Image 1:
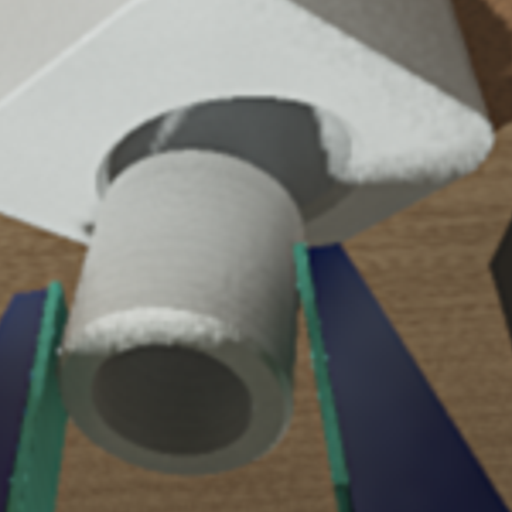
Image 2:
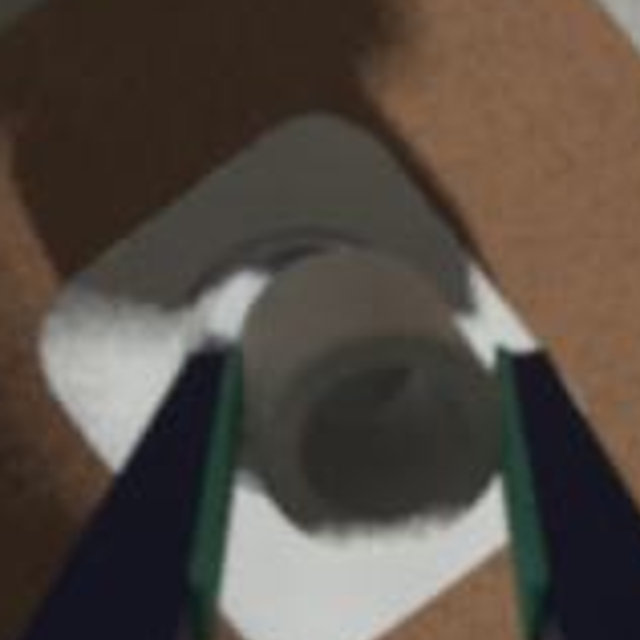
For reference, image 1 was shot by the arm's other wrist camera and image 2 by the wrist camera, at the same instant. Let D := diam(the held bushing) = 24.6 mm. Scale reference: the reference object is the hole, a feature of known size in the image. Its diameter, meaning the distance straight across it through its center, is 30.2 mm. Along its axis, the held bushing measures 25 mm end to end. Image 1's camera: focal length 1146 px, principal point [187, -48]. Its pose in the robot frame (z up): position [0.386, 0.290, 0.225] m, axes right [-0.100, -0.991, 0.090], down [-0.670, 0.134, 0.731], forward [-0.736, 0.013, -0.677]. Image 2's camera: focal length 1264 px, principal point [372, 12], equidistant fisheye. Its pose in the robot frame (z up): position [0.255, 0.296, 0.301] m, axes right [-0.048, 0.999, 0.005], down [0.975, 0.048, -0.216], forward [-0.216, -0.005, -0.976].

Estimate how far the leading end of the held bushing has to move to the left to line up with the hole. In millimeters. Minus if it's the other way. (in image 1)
-4.4
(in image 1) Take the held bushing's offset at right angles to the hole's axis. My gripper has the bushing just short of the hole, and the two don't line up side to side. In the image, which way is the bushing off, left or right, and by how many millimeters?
Left, 4.4 mm
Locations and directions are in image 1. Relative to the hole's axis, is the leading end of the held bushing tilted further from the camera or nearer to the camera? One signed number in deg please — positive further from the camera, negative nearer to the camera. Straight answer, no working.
19
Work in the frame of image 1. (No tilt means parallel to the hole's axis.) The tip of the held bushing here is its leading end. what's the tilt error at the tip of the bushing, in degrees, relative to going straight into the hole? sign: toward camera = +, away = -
-19°
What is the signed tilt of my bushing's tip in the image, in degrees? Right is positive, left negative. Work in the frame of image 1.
11°
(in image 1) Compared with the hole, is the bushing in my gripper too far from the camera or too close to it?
It's too far from the camera.
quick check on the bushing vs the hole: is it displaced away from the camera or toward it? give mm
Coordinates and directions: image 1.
away from the camera, 2.4 mm
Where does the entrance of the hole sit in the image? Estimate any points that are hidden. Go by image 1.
[231, 175]
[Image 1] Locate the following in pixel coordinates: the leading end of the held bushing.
[201, 231]
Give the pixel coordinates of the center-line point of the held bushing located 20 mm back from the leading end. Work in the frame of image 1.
[177, 365]
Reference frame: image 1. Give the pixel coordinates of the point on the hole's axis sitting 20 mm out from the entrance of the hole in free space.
[252, 332]
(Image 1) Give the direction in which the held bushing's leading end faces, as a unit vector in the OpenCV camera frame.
[0.13, -0.49, 0.86]
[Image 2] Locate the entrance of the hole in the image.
[306, 366]
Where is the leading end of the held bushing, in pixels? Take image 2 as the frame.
[345, 351]
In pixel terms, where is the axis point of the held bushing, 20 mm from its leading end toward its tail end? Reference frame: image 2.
[377, 426]
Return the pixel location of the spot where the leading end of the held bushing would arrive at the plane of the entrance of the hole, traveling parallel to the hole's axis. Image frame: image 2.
[345, 349]
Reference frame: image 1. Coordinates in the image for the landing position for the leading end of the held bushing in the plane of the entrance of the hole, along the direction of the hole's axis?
[196, 190]
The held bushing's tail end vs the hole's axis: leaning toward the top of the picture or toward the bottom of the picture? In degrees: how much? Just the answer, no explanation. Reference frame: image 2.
Down, 19 deg
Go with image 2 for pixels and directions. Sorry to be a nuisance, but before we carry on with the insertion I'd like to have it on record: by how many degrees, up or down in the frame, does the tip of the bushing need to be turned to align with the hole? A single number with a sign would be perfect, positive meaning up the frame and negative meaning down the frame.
-19°
